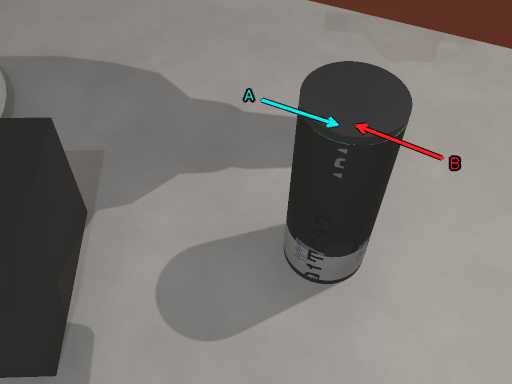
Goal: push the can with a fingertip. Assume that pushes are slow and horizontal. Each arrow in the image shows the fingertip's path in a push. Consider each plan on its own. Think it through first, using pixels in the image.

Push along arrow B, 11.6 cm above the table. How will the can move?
Center of mass: (336, 185)
Path: (441, 157) to (357, 125)
The push is 11.6 cm up, and the edge of the base is 2.6 cm past the center of mass.
Tipping takes table friction over about 0.2, and most tables have more.
Answer: It starts to tip over.

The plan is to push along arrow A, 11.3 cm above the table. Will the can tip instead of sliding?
Center of mass: (336, 185)
Path: (262, 100) to (336, 124)
The push is 11.3 cm up, and the edge of the base is 2.6 cm past the center of mass.
Tipping takes table friction over about 0.2, and most tables have more.
Answer: Yes.
